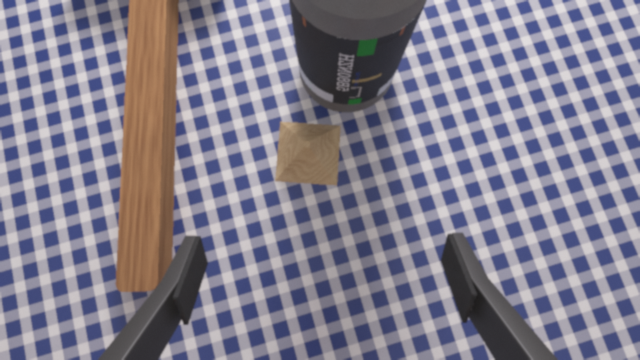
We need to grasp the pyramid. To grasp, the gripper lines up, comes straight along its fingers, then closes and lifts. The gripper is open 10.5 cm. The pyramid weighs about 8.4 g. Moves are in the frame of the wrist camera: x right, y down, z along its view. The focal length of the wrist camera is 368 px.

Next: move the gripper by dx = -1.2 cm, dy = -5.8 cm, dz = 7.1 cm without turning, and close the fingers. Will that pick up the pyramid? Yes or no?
No

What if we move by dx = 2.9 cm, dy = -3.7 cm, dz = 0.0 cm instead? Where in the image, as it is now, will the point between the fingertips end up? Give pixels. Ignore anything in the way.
[390, 164]

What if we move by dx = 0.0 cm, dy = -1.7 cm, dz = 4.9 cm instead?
[322, 201]
